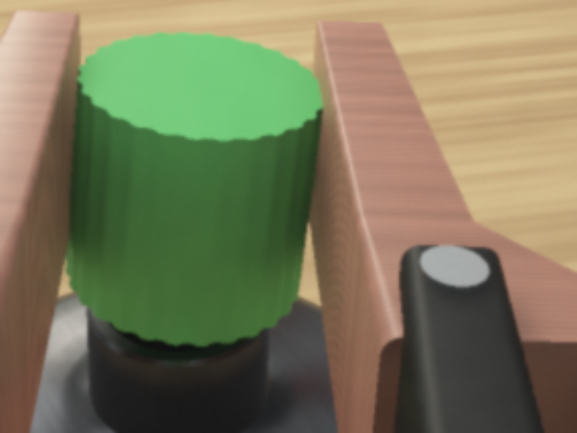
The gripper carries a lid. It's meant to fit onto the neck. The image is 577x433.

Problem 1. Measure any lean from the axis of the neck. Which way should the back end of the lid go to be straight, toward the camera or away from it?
Toward the camera, by 2°.

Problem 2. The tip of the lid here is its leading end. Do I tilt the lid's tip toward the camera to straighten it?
No.

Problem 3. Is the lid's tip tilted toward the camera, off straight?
Yes.

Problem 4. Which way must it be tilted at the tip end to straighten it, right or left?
right
